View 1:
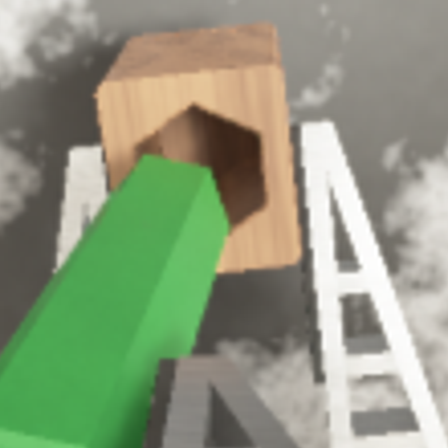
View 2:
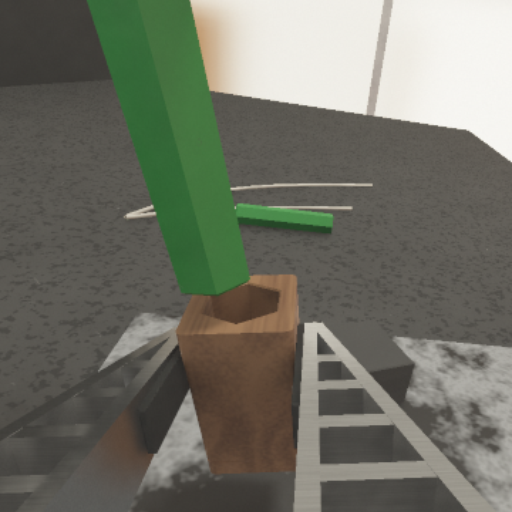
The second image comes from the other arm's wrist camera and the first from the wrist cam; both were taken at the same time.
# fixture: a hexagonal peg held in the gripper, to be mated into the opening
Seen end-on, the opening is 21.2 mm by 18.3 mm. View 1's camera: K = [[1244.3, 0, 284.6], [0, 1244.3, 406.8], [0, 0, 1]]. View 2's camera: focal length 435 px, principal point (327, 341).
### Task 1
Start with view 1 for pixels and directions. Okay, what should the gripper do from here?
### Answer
Swing the hexagonal peg's tail end 4.5° right, pivoting on its tip. Roll it 12.3° clockwise, as seen from its tail end. Shift the hexagonal peg 5 mm right and 3 mm up in the image. Then guide it straight in.
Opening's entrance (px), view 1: (201, 176)
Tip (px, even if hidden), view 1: (168, 212)
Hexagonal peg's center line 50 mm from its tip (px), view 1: (103, 345)
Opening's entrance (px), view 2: (242, 301)
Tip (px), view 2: (216, 281)
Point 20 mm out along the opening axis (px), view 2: (231, 224)
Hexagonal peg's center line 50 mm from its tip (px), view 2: (147, 22)
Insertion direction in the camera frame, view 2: [0.01, 0.83, 0.56]
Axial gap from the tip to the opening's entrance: 7 mm
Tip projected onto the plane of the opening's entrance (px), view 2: (220, 307)
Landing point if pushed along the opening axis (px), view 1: (171, 199)
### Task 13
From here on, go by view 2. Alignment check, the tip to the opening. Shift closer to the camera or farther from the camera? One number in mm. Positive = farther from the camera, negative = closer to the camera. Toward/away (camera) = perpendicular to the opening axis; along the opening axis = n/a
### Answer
2
